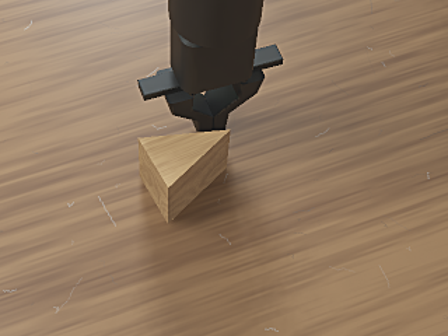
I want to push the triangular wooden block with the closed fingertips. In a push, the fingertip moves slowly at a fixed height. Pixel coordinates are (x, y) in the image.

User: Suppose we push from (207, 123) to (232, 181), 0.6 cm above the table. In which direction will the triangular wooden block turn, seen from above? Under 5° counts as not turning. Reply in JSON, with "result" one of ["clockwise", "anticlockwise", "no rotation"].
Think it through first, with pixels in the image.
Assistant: In the image, it goes mostly down.
The center of mass is at (178, 170). Projected to the push's height, it's at (178, 184).
The push's line passes right of the center of mass.
Pushing down, right of the center of mass, turns it clockwise.
Answer: {"result": "clockwise"}
